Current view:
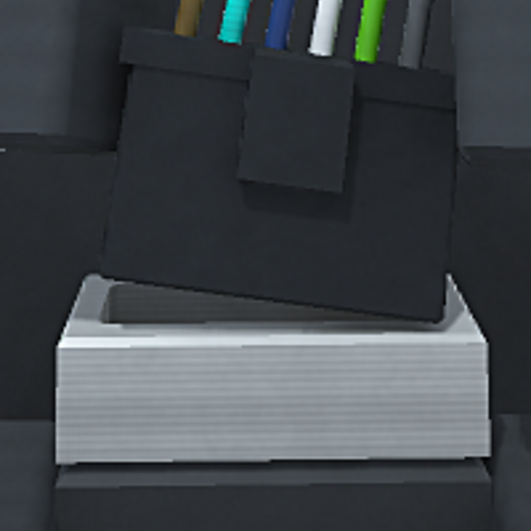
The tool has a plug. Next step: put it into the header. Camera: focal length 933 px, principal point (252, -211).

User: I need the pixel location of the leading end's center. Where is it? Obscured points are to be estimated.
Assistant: (268, 289)
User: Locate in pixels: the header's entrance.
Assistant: (269, 301)
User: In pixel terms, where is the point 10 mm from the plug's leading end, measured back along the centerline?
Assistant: (289, 121)
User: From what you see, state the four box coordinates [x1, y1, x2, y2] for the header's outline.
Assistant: [97, 280, 444, 324]
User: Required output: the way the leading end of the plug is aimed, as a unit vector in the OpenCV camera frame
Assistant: [-0.14, 0.96, -0.22]
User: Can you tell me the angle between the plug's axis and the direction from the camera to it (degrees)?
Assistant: 75
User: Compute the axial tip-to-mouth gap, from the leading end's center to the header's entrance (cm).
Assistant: 0.19
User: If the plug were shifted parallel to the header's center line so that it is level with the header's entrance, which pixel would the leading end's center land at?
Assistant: (268, 321)
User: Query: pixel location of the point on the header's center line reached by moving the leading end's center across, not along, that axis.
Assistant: (269, 271)
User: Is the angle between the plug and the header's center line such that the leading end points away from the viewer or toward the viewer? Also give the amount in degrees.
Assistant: 7° toward
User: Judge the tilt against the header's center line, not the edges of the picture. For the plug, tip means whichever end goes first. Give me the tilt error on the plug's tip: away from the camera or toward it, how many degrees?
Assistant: Toward the camera, 7°
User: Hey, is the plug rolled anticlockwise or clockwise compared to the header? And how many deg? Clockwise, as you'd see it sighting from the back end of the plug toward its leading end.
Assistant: 2° anticlockwise
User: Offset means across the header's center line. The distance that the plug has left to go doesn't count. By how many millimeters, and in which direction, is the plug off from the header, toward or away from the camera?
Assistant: 2.8 mm toward the camera
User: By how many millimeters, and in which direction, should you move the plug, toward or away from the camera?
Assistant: 2.8 mm away from the camera
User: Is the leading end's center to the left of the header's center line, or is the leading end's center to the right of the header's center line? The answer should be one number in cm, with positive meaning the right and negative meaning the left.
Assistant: -0.01
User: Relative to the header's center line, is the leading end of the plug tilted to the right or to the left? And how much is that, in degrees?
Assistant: 8° left
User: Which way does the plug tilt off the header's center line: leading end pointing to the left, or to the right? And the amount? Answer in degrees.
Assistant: 8° left
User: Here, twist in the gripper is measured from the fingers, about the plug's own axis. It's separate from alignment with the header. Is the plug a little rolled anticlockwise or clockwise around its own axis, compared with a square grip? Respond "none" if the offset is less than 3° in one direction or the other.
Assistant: Anticlockwise
